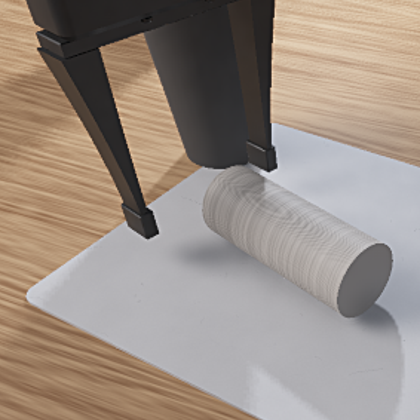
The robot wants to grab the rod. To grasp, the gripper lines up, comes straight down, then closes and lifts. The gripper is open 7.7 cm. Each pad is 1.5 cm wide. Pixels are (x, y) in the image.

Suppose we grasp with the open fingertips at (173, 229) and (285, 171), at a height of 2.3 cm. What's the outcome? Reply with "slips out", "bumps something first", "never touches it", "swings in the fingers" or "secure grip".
secure grip
